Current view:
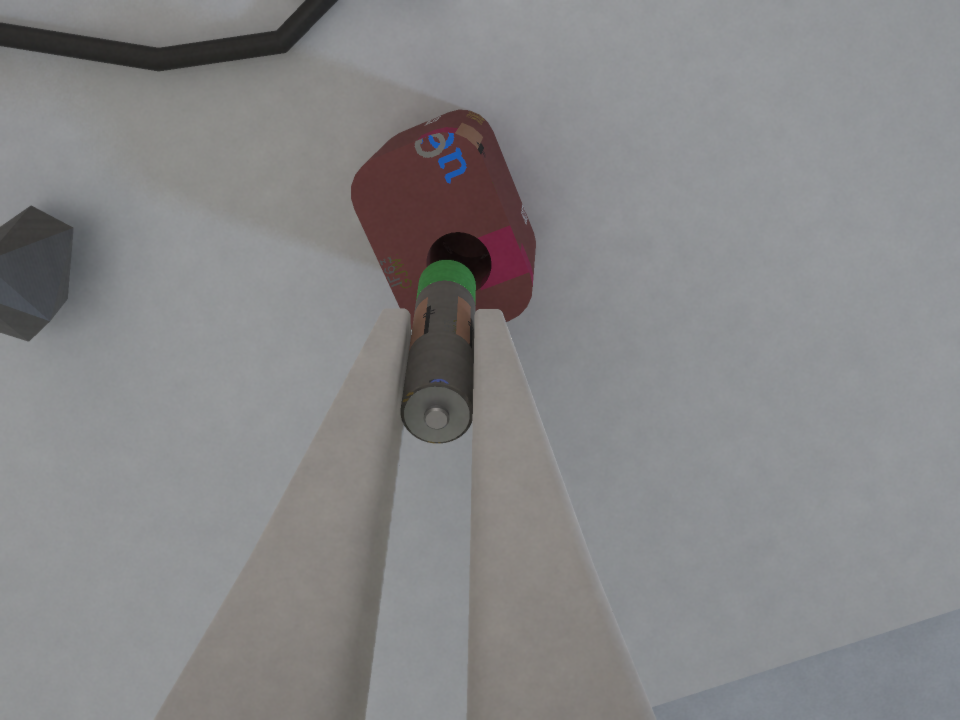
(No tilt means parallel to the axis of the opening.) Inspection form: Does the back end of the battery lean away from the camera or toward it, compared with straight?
The back end leans 5.9° away from the camera.

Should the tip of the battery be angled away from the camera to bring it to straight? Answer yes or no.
yes

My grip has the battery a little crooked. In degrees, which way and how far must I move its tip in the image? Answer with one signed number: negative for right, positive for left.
-6.3°

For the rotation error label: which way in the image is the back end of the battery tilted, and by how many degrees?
Right, 6.3°

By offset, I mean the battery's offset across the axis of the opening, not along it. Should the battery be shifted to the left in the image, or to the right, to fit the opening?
It should be shifted to the right.

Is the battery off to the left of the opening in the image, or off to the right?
It's off to the left.

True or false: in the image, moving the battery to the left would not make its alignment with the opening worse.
False

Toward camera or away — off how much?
1.0 mm away from the camera.

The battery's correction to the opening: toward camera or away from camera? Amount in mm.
Toward camera, 1.0 mm.

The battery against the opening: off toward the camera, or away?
away
